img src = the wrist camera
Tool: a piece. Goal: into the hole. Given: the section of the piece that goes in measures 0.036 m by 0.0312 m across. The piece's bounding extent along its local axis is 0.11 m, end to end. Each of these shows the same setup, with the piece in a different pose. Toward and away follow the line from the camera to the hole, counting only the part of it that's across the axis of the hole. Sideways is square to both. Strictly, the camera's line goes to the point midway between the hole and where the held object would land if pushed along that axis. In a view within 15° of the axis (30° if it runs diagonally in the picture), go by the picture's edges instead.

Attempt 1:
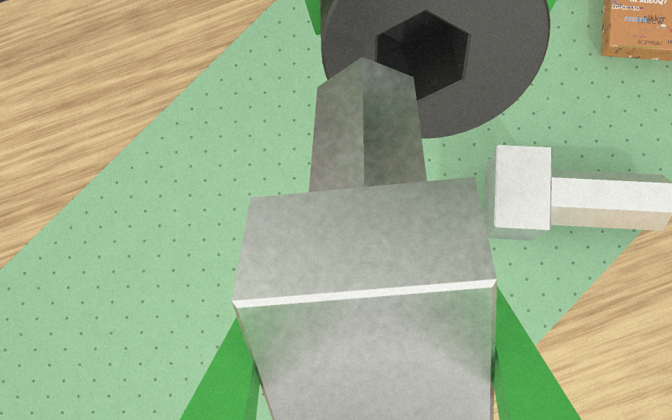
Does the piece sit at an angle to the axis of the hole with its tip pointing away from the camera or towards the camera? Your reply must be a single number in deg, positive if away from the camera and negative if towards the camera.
5
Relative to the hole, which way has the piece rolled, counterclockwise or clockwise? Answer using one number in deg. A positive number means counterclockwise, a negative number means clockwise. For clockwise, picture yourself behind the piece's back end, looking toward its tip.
7
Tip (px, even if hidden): (368, 104)

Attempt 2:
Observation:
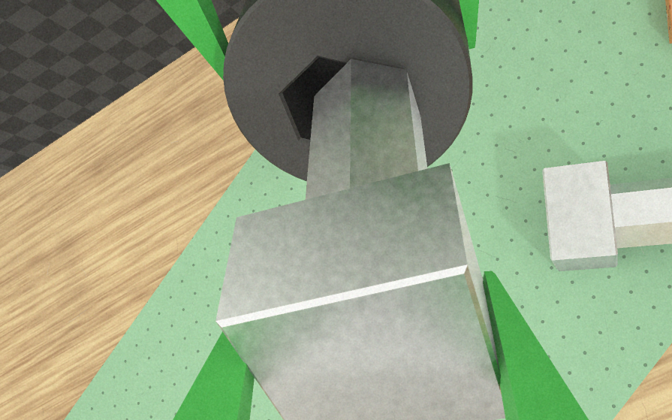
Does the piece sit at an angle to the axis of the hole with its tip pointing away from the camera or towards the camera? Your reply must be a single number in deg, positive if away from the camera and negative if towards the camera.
1
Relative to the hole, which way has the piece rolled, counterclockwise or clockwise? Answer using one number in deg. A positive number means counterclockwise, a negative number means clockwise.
1
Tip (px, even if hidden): (367, 104)

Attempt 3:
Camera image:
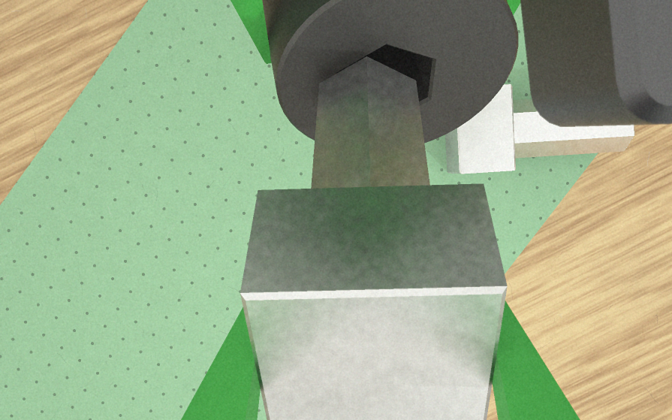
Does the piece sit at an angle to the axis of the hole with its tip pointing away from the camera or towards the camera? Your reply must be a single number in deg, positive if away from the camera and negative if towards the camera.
19
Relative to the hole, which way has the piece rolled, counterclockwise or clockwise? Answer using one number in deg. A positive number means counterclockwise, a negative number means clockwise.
0
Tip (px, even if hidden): (368, 104)

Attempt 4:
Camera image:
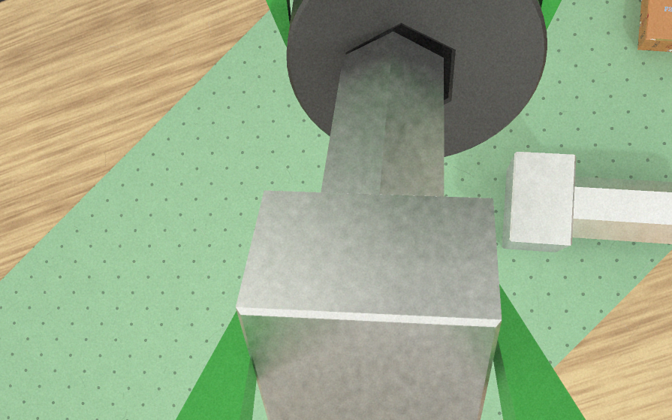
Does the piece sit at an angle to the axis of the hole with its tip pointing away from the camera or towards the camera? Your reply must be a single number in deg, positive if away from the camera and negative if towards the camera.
0
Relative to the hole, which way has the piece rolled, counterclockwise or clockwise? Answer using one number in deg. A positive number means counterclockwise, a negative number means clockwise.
0
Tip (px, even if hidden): (393, 78)

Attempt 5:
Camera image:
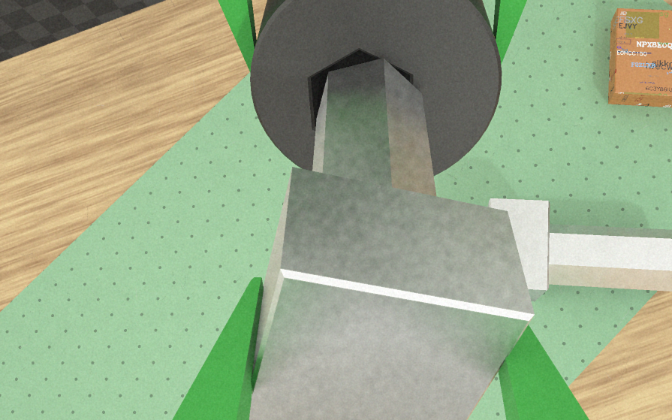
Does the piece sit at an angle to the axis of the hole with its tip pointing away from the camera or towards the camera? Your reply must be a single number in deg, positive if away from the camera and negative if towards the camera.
0
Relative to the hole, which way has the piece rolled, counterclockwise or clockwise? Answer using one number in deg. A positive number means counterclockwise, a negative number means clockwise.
-17
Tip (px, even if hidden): (368, 104)

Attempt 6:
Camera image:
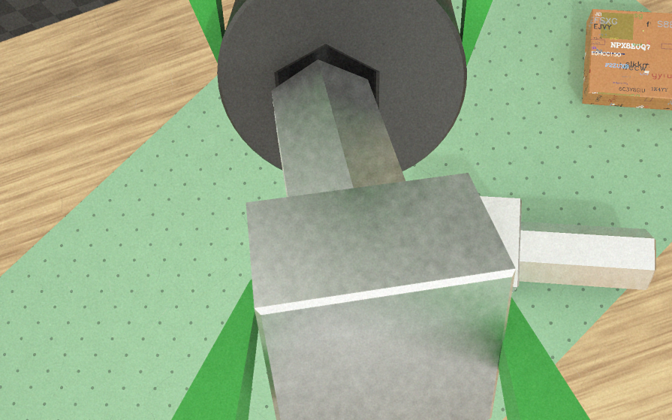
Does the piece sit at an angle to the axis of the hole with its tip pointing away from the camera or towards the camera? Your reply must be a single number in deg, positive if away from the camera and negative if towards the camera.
1
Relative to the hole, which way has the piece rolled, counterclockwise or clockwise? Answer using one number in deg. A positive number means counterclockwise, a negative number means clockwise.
1
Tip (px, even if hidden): (321, 107)

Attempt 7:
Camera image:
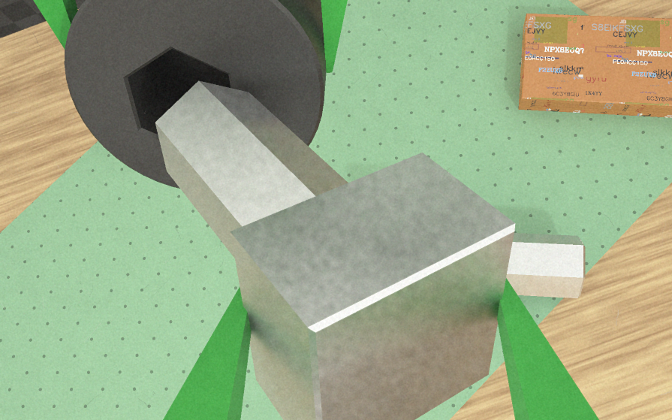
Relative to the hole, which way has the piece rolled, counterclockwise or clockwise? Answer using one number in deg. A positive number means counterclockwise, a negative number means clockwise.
-1
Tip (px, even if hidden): (206, 129)

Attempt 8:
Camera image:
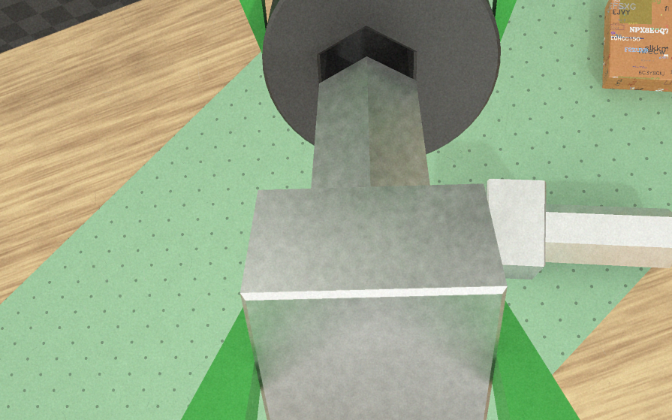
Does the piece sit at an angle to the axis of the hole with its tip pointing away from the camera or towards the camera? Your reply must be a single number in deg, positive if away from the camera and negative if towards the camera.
0
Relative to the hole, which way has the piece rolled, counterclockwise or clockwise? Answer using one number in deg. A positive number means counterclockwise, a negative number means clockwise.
0
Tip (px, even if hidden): (368, 104)
